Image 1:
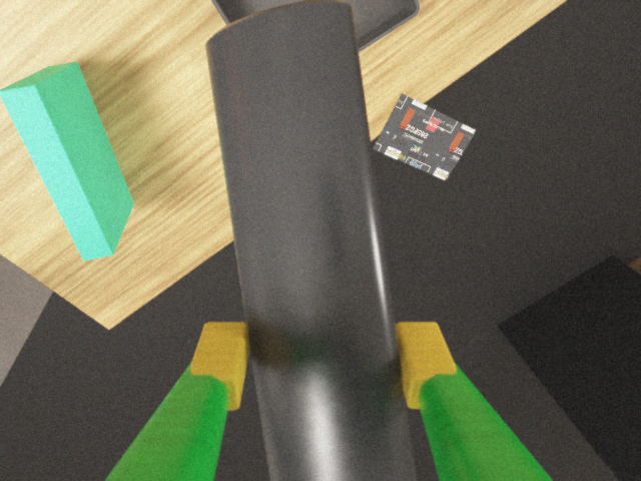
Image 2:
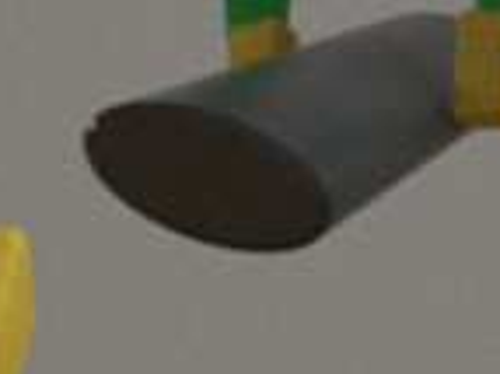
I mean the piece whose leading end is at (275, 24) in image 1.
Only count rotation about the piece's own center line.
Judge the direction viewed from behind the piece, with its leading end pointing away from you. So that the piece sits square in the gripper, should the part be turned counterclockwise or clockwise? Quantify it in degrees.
clockwise, 20 degrees
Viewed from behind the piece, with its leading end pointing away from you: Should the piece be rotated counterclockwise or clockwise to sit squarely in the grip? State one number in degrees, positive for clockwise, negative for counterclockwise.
20
